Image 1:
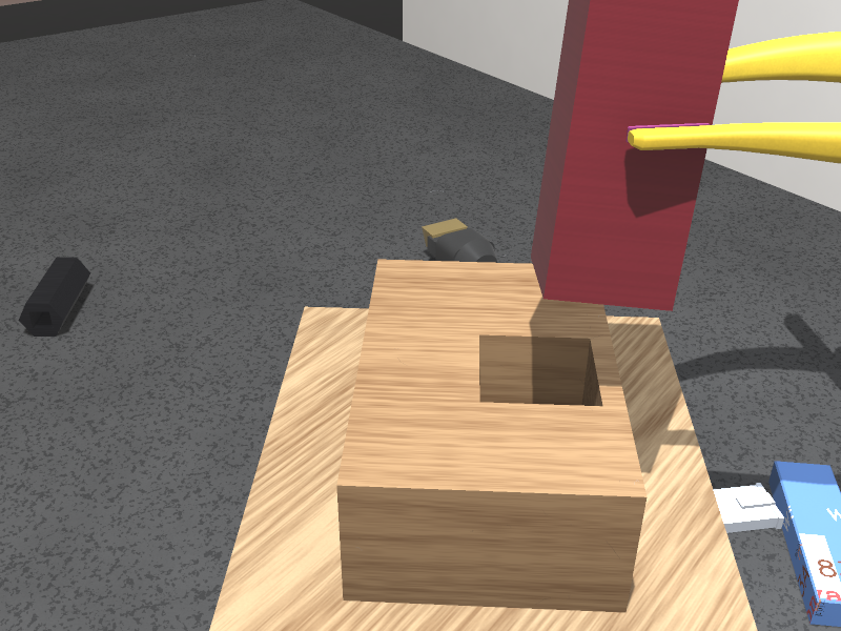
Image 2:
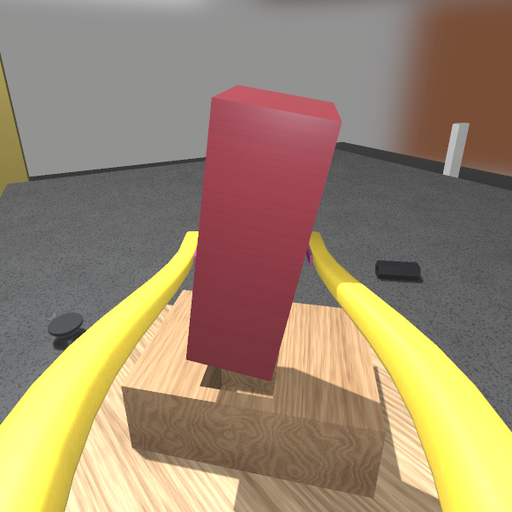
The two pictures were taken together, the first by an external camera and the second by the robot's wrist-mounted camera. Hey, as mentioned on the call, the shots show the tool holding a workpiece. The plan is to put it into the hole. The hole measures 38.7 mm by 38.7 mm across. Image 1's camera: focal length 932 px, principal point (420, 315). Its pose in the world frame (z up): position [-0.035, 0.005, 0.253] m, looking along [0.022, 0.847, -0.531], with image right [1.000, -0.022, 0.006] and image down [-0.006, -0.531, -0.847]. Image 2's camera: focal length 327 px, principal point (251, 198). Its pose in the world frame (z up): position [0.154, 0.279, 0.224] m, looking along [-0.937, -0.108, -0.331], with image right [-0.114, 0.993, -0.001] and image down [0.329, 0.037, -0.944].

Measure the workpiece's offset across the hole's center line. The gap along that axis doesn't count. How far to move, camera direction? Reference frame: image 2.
16 mm away from the camera.

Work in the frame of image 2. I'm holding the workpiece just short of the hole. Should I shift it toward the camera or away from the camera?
I should shift it away from the camera.

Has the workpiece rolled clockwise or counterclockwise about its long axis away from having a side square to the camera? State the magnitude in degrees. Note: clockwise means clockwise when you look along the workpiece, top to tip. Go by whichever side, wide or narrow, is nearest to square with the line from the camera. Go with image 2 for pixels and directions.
3 degrees clockwise

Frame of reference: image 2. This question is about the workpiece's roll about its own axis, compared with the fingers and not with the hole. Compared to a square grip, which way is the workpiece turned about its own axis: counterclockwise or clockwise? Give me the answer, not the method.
Clockwise

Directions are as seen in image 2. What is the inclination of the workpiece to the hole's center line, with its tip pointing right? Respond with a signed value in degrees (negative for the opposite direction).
-9

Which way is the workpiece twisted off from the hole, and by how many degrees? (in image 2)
Counterclockwise, 2°

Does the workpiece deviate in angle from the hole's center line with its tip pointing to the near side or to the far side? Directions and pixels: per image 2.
Far side

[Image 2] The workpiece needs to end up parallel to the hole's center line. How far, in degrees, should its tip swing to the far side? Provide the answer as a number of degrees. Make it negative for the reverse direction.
-7
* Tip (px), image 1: (597, 282)
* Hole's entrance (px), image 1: (537, 368)
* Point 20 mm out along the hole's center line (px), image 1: (542, 317)
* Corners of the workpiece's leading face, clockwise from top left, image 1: (530, 257), (644, 267), (672, 311), (543, 299)
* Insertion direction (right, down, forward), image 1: [-0.01, 0.85, 0.53]
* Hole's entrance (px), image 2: (243, 362)
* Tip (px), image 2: (236, 336)
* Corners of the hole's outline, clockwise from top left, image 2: (219, 333), (280, 342), (272, 398), (199, 386)
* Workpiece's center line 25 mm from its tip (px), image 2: (244, 297)
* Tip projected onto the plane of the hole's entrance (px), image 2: (237, 387)
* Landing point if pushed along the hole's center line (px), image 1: (586, 369)
